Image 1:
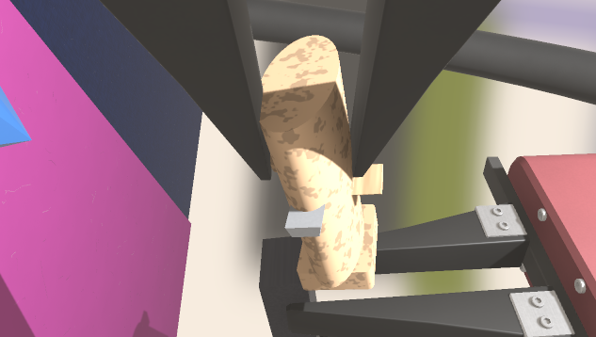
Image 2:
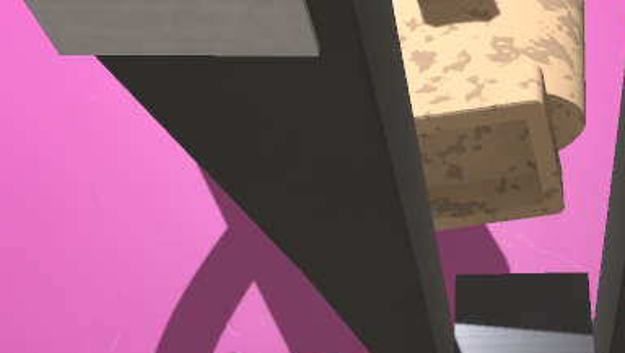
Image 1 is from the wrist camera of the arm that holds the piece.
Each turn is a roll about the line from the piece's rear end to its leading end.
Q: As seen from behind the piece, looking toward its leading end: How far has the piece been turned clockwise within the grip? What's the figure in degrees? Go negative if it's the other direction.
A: +10
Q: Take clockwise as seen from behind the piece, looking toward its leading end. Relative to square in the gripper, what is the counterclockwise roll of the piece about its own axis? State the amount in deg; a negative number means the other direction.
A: -10
